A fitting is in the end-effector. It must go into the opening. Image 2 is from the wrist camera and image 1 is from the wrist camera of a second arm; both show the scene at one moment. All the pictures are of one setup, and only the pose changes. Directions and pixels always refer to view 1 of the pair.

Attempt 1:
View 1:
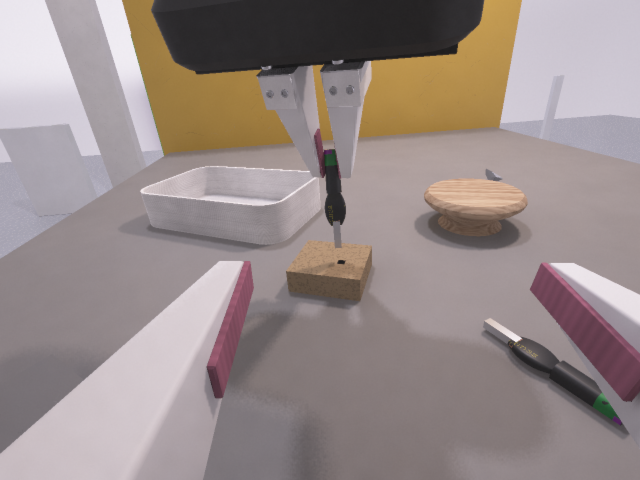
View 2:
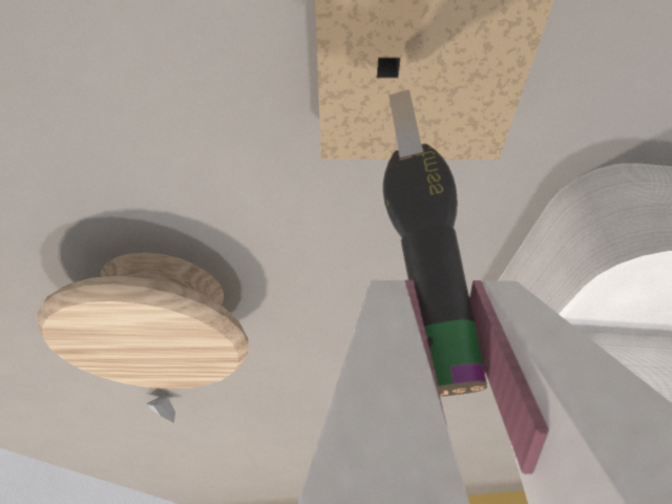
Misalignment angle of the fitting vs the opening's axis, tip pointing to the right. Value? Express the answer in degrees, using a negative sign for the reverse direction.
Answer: 2
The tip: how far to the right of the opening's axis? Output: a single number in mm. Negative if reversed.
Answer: -2
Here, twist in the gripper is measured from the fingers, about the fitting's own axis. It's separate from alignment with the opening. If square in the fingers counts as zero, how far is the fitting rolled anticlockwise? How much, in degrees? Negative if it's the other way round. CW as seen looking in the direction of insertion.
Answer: 17
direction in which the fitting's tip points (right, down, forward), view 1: [0.09, 0.95, 0.30]

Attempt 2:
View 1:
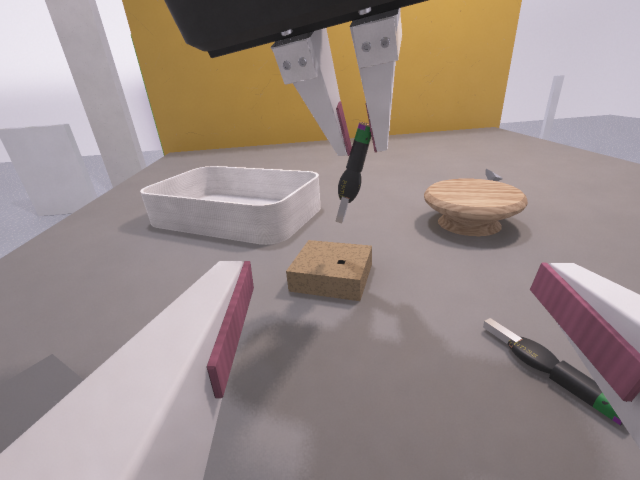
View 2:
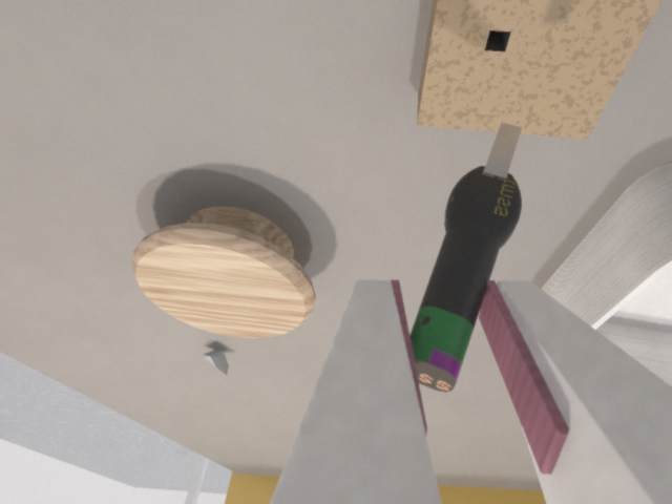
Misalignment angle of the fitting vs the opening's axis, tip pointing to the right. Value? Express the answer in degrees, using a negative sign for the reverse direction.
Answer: -16
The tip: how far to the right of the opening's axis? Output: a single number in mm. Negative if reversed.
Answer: 0
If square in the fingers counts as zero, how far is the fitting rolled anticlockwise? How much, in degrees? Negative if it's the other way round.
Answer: 0
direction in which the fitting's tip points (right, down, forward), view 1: [-0.21, 0.83, 0.52]

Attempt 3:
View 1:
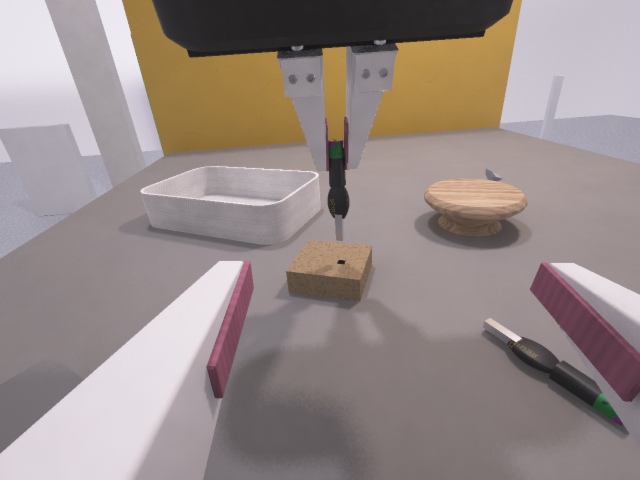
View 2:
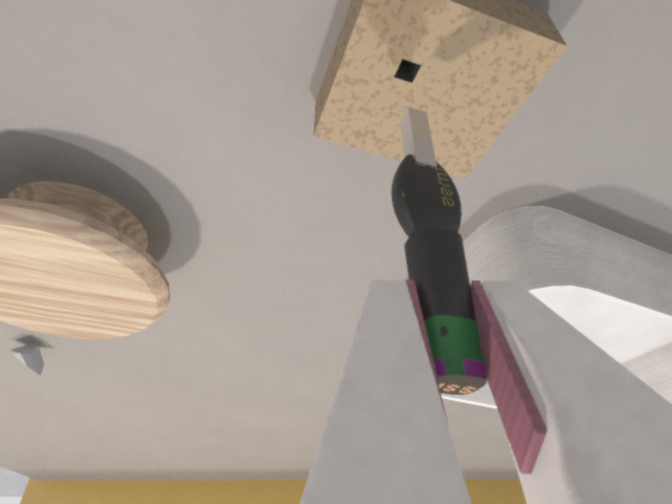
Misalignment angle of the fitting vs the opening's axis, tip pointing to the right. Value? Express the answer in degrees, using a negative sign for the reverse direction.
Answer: 0
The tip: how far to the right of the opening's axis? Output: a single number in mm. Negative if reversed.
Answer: 0
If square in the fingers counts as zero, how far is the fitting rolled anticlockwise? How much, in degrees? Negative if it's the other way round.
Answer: -17
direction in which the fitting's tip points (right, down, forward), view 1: [0.07, 0.90, 0.43]

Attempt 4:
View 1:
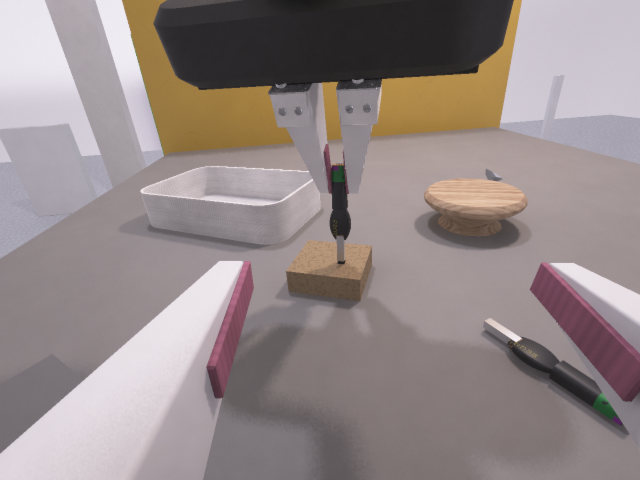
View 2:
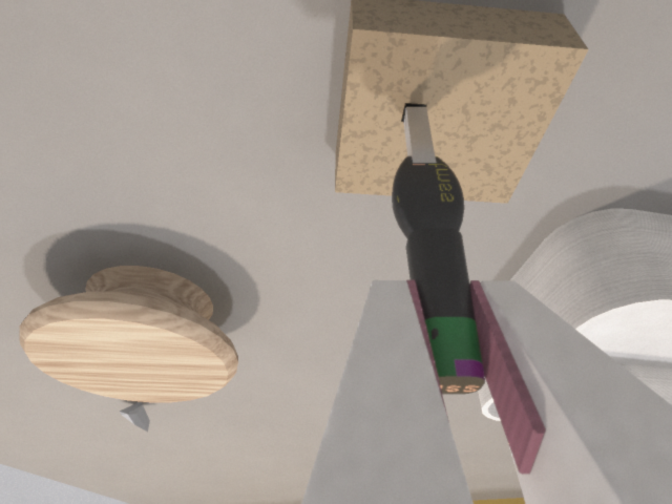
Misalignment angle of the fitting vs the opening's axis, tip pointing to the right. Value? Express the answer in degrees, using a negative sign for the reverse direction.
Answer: -1
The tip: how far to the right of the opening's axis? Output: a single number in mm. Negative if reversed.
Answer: 0
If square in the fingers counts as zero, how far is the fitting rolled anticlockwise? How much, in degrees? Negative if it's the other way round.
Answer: 0
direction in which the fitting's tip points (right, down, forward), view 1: [0.05, 0.91, 0.41]

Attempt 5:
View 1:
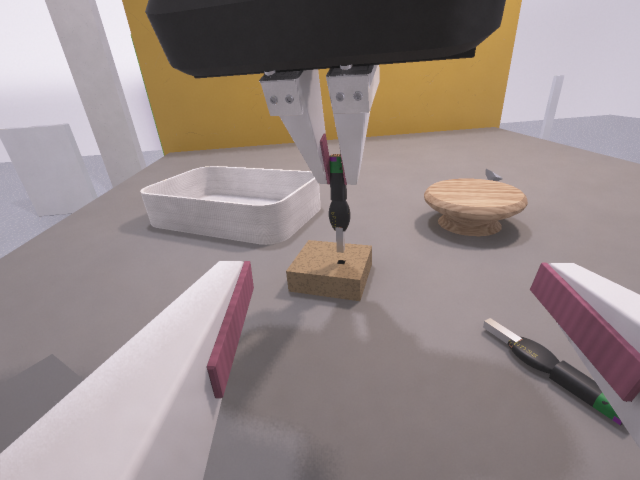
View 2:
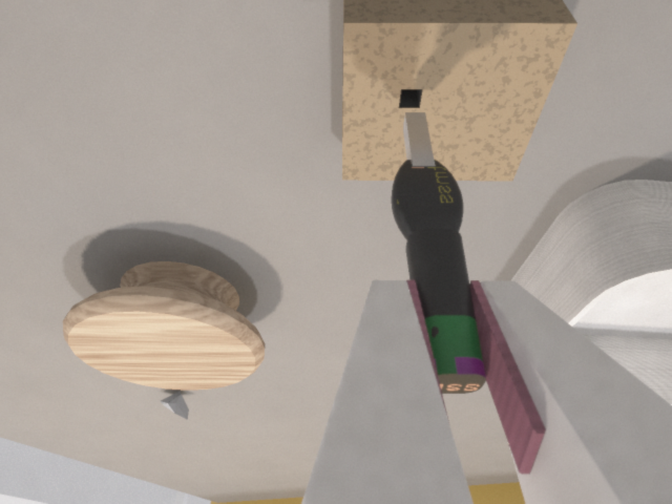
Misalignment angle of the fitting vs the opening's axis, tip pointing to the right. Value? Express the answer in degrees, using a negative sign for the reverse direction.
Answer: 0
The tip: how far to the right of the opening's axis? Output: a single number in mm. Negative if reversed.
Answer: 0
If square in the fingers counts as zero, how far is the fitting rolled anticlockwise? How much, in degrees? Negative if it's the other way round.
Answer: 0
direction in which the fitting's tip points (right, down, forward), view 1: [0.06, 0.89, 0.45]
